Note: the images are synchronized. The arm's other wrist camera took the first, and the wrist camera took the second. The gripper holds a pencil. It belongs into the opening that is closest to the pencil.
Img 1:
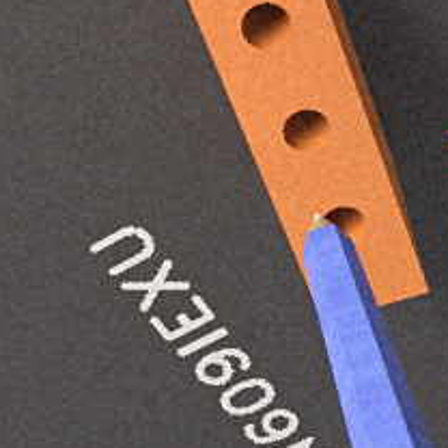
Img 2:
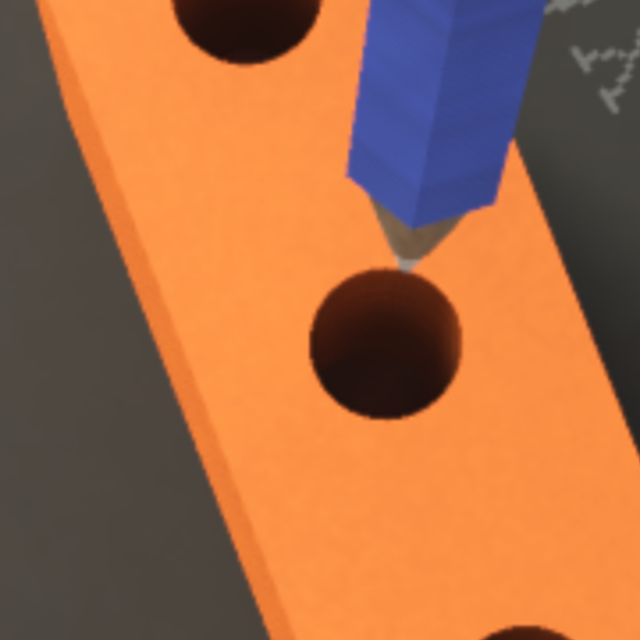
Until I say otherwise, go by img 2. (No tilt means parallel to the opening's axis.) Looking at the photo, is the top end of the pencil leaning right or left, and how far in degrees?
Right, 2°
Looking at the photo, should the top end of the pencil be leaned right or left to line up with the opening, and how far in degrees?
Left, 2°
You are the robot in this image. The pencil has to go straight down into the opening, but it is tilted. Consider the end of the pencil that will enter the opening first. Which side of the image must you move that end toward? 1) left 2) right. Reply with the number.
2
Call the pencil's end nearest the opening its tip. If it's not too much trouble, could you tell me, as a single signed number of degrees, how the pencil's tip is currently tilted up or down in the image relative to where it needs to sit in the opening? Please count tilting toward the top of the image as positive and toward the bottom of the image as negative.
-12°
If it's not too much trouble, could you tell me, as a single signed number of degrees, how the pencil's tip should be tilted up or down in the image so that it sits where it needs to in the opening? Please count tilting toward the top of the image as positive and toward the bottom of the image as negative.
+12°
